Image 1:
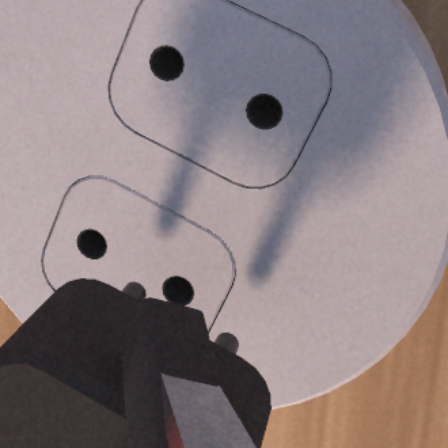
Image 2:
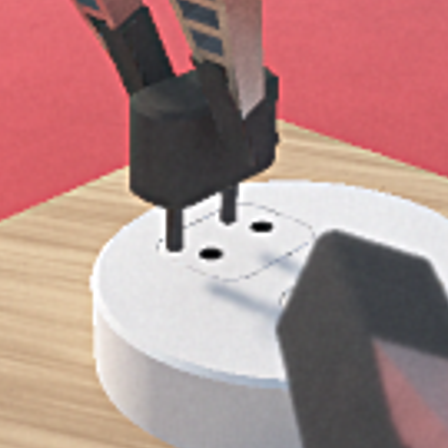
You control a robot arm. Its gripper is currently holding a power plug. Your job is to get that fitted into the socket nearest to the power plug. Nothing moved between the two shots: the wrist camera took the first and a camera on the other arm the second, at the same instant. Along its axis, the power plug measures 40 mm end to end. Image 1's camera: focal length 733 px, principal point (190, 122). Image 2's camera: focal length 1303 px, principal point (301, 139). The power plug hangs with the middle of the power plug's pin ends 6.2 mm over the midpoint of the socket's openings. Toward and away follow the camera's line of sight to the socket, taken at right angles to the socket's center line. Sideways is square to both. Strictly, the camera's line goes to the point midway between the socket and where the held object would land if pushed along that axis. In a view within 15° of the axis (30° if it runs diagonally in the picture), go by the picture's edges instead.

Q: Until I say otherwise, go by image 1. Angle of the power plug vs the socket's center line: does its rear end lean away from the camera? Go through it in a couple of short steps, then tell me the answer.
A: If it were straight, the power plug would be seen about 35° from end-on
It's seen about 32° from end-on
Its rear end leans 35 - 32 = 3° towards the camera, so its tip points away from the camera
Final answer: no
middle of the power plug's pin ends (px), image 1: (181, 316)
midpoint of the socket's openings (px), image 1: (134, 267)
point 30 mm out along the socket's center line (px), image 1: (67, 354)
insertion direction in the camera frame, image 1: [0.28, -0.26, 0.92]
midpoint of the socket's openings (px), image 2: (237, 240)
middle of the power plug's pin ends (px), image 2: (201, 235)
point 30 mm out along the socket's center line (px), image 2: (237, 130)
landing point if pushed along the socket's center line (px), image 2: (202, 257)
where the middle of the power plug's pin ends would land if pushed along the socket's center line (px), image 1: (190, 299)
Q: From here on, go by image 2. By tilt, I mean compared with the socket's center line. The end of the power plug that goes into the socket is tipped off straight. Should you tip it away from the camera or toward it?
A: toward
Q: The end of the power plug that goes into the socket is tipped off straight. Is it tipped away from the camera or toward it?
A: away
